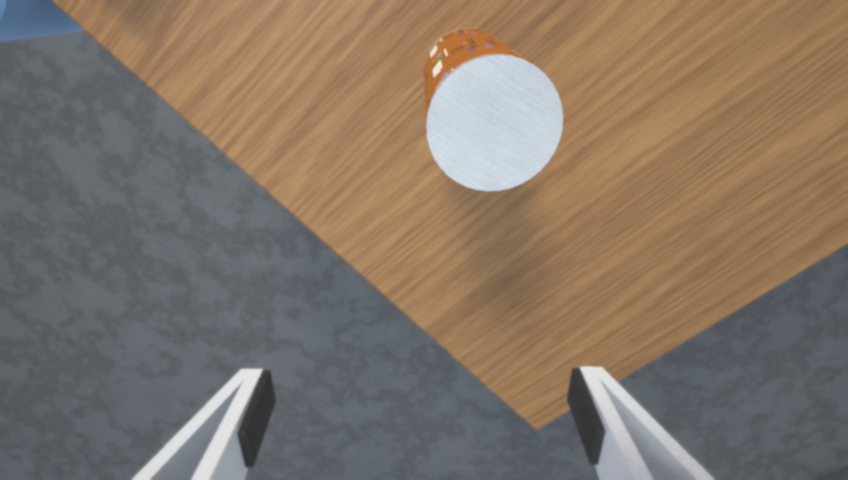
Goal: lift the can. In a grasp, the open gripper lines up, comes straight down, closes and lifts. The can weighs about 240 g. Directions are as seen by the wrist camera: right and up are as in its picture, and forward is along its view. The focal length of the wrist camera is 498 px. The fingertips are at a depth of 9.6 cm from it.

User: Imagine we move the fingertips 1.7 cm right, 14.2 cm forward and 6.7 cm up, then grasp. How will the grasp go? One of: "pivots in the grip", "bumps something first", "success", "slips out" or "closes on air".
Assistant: bumps something first

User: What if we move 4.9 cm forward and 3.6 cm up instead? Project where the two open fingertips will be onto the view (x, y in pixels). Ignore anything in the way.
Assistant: (324, 212) and (519, 211)

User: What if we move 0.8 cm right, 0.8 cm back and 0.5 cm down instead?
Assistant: (308, 425) and (628, 423)

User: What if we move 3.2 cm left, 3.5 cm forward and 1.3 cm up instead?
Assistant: (193, 295) and (409, 294)
